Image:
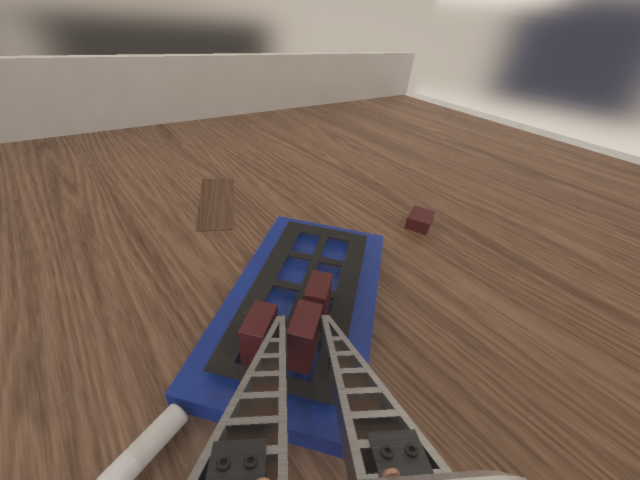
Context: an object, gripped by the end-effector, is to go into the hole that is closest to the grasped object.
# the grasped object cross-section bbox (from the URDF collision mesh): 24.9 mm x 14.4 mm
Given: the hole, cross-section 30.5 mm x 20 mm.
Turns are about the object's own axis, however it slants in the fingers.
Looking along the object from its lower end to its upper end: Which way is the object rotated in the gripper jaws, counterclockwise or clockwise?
counterclockwise
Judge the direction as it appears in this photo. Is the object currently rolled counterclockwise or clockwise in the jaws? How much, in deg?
18° clockwise
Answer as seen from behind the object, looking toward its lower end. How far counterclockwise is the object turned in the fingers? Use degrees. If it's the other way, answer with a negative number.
-18
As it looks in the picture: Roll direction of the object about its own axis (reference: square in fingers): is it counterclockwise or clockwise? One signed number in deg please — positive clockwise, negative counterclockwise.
18
